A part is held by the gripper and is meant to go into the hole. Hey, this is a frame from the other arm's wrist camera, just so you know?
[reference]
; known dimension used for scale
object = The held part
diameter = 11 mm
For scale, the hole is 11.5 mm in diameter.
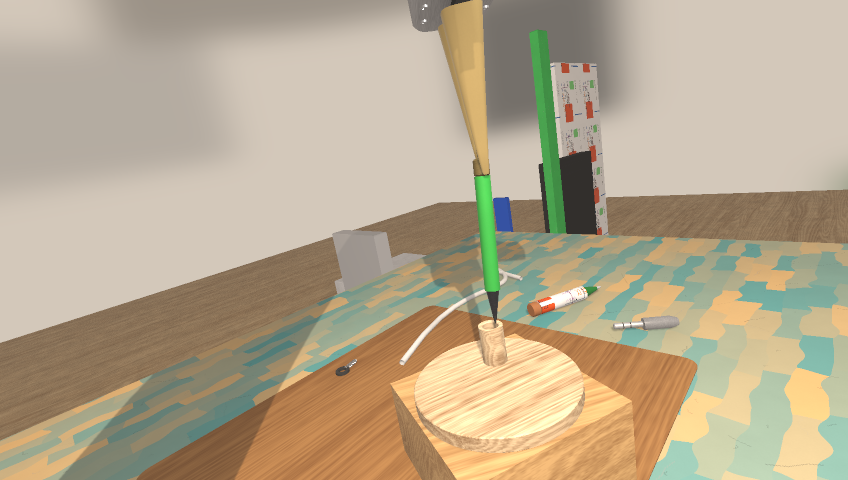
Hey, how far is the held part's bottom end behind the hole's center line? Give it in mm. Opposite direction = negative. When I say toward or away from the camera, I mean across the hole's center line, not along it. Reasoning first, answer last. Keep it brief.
Bottom at (495,323), hole at (490,325)
Gap along the axis ≈ 2.1 mm
Pushed straight in, it lands at (496,326)
Its miss has a component of 1.4 px toward the viewer
Scale that way ≈ 0.63 px/mm
Offset = 1.4 / 0.63 = 2.2 mm
Final answer: -2.2
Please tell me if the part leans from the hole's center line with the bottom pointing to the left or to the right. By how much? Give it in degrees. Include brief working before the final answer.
Bottom at (495,323)
50 mm back along its center line: (489,255)
If it were straight, that would be at (486,257)
The difference has a component of 3.6 px to the right
At about 1.46 px/mm, that's 3.6 / 1.46 = 2.5 mm
Its rear end leans asin(2.5 / 50) = 3° that way, so its bottom points to the left
Final answer: 3° left
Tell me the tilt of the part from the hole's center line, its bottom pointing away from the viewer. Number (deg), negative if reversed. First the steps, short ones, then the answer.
If it were straight, the part would be seen about 64° from end-on
It's seen about 69° from end-on
Its rear end leans 69 - 64 = 5° away from the viewer, so its bottom points toward the viewer
Final answer: -5
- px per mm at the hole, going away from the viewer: 0.6
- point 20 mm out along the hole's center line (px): (486,299)
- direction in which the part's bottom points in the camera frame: [0.11, 0.98, 0.14]
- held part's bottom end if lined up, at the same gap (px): (489,322)
